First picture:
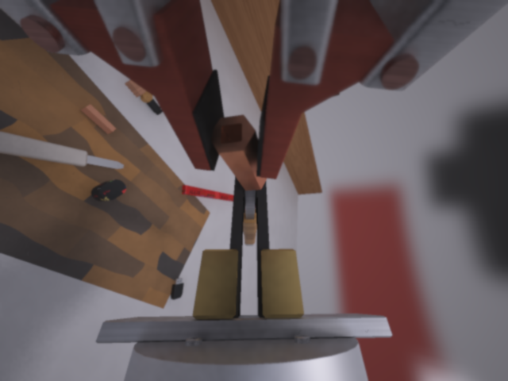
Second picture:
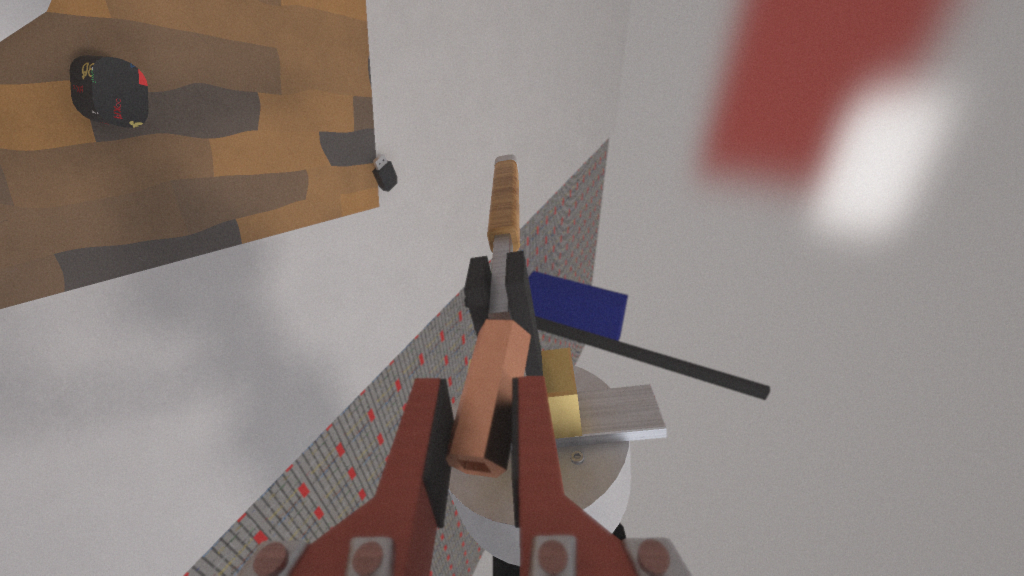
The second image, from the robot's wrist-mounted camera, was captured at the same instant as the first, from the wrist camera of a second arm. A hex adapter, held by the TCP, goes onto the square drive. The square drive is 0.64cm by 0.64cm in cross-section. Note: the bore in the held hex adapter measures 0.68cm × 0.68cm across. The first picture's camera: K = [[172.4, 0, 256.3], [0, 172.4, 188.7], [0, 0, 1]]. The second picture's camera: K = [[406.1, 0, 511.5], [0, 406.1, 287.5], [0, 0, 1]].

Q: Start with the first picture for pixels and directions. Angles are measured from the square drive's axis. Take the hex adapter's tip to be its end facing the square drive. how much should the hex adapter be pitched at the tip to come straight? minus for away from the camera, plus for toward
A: +11°

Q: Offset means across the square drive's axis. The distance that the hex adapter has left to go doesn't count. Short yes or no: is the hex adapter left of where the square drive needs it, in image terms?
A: No

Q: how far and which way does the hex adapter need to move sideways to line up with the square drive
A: 1.4 mm left

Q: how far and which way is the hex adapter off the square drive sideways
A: 1.4 mm right

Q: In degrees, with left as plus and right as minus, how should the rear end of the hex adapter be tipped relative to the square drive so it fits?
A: -12°

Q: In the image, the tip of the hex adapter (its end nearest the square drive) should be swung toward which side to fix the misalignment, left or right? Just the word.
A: left
